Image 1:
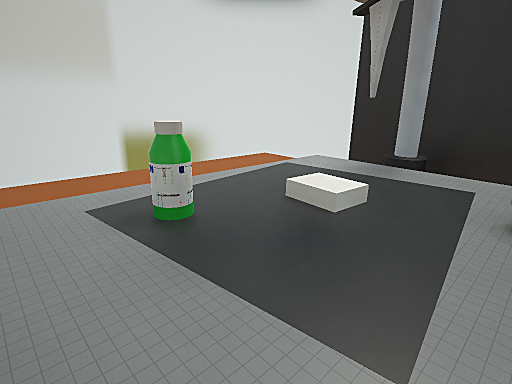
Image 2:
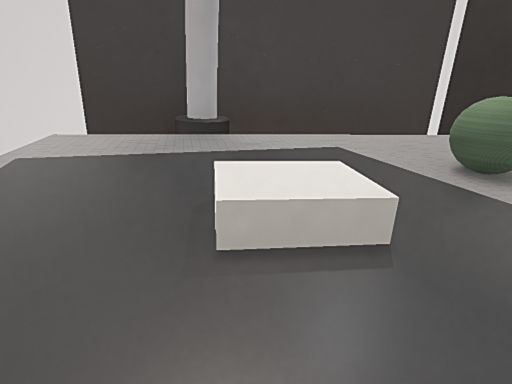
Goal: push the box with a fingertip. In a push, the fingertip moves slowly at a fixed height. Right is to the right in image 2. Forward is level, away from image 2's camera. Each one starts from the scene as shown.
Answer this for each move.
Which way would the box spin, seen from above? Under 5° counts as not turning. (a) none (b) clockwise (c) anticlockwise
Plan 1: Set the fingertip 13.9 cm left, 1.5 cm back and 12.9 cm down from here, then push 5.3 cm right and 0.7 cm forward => a
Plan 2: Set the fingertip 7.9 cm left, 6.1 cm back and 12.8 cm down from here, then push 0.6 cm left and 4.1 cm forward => b
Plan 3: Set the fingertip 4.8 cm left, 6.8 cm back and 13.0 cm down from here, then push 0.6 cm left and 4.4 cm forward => a
